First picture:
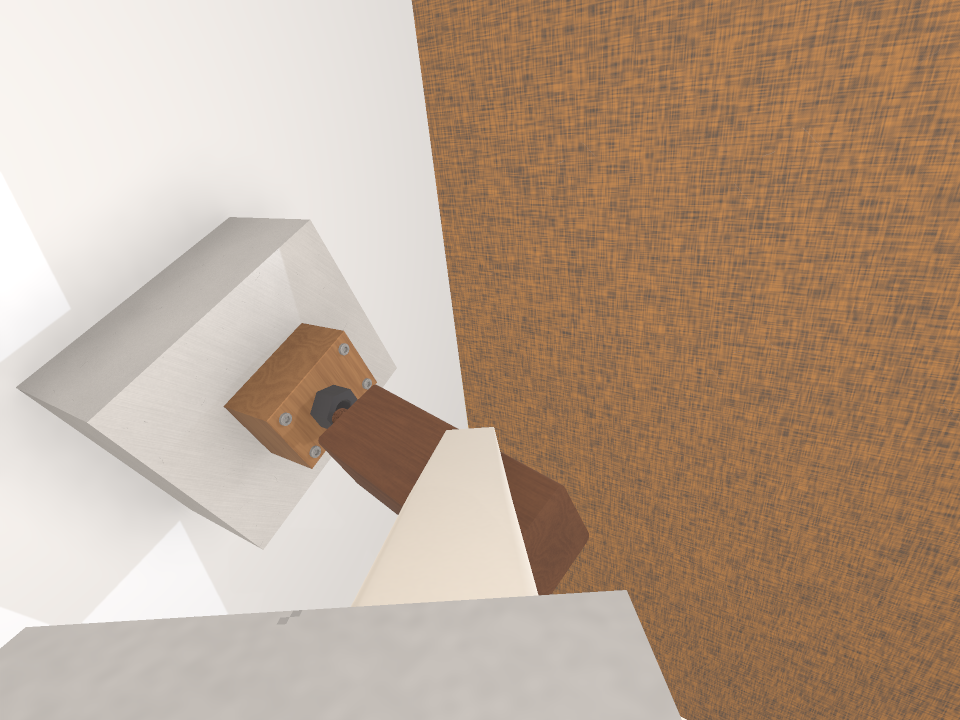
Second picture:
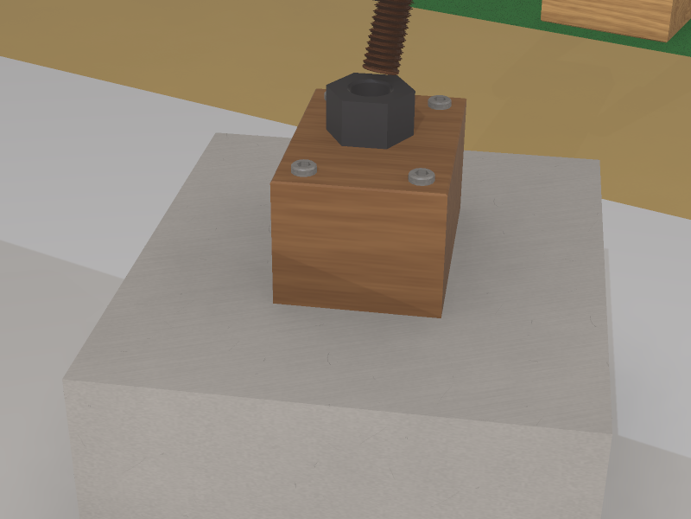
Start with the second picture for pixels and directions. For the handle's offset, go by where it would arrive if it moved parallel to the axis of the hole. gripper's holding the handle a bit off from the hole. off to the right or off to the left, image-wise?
to the right

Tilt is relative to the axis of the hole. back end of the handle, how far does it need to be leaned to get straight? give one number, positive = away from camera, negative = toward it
-13°

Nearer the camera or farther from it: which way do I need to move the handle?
Nearer the camera.

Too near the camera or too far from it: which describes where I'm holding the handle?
Too far from it.

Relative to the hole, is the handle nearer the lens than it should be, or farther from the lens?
Farther

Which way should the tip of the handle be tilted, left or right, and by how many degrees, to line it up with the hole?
Right, 11 degrees

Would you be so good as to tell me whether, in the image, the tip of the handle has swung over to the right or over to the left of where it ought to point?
It has swung 11° over to the left.
